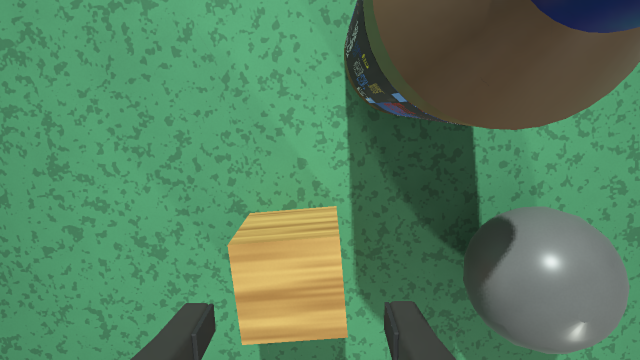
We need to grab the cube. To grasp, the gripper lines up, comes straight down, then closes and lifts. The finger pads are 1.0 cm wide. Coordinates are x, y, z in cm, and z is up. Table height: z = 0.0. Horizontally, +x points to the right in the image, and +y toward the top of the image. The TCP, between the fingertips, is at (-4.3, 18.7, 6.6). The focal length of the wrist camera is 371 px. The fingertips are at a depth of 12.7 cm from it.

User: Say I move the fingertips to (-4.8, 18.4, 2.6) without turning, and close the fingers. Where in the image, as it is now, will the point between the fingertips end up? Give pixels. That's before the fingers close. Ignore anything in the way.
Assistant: (294, 272)

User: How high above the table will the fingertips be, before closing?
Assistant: 2.6 cm

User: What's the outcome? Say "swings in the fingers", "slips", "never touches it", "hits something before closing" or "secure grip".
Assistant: secure grip

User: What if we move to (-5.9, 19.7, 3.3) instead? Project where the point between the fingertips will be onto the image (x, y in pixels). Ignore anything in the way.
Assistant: (267, 251)

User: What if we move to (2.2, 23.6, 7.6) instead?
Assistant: (524, 185)
